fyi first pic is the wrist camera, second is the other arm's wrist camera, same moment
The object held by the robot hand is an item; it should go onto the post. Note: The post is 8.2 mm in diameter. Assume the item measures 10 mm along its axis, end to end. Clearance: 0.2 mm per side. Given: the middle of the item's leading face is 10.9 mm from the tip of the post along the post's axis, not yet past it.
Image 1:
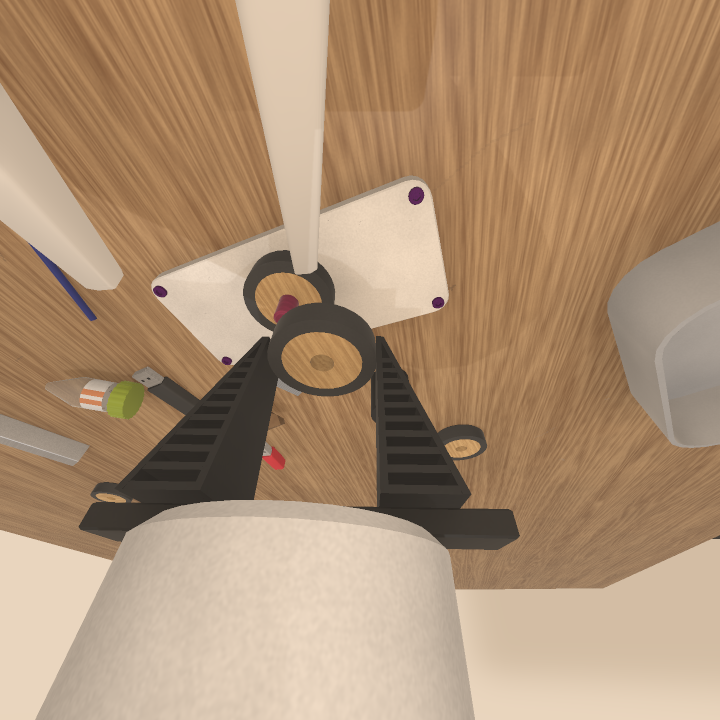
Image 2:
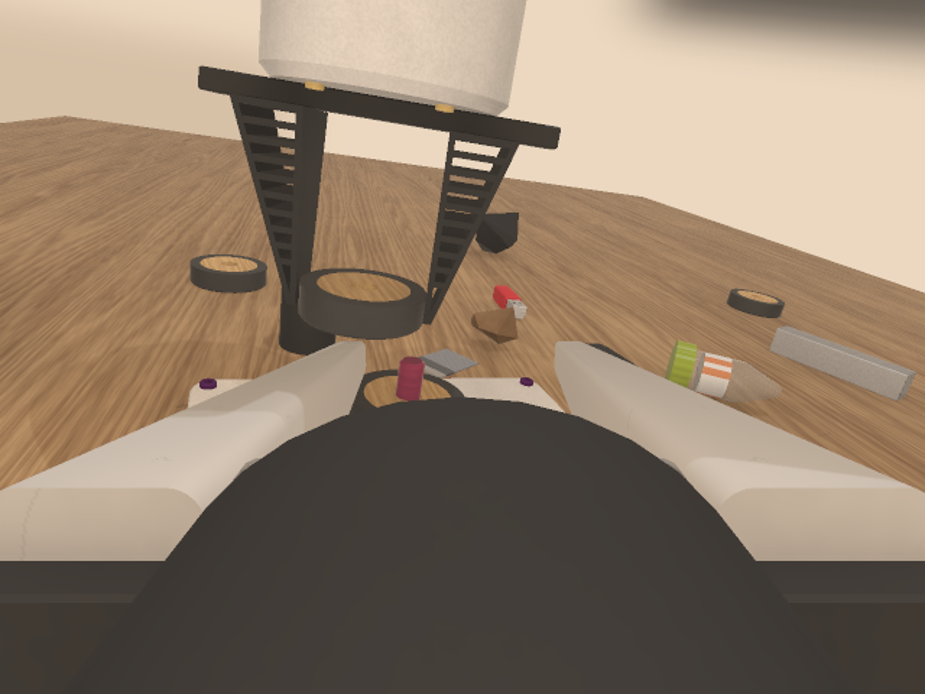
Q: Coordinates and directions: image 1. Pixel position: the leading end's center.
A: [325, 344]

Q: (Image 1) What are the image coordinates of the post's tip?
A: [283, 320]

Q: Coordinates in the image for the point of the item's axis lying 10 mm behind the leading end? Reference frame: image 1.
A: [322, 362]

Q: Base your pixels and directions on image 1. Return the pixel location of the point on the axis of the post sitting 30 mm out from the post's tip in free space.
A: [264, 375]

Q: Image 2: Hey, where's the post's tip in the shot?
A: [412, 360]

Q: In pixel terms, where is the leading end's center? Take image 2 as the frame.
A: [361, 317]

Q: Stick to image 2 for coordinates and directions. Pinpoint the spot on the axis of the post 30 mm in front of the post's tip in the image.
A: [425, 269]

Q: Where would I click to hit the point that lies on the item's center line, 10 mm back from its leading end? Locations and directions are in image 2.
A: [364, 286]

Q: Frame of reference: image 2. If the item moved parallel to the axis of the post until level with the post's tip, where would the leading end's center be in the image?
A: [358, 348]

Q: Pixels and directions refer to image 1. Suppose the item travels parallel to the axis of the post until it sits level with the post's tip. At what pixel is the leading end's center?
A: [327, 326]

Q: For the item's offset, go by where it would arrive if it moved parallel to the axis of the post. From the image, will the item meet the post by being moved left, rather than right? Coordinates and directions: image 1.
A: Yes

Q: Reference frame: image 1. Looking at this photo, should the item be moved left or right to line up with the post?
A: It should be moved left.
